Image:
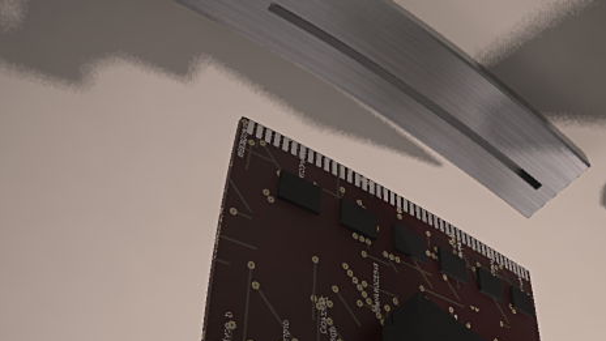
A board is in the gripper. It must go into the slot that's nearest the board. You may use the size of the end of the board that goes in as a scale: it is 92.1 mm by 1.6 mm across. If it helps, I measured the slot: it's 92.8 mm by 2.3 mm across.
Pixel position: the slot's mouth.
(418, 97)
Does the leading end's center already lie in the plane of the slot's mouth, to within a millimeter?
No
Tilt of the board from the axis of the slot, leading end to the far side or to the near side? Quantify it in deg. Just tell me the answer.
Near side, 17°
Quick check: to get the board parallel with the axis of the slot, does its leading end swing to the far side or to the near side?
Far side
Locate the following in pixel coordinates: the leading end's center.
(414, 206)
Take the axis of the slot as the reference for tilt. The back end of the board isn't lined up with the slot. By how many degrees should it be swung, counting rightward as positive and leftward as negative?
-4°
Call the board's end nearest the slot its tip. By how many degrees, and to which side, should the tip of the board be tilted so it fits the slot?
4° to the right
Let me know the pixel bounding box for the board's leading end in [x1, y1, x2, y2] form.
[249, 120, 524, 270]
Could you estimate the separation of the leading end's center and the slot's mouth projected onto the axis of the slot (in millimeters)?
32.0 mm
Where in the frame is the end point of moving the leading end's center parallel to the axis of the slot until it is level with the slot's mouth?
(415, 143)
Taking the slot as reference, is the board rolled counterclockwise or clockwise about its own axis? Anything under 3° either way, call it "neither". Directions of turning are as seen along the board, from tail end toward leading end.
Clockwise
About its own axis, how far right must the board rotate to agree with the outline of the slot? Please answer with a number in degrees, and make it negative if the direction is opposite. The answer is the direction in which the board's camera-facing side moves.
-6
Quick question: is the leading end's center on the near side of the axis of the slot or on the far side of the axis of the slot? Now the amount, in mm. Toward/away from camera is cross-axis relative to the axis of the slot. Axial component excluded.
Far side, 14.7 mm
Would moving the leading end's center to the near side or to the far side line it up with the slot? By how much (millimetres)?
Near side, 14.7 mm
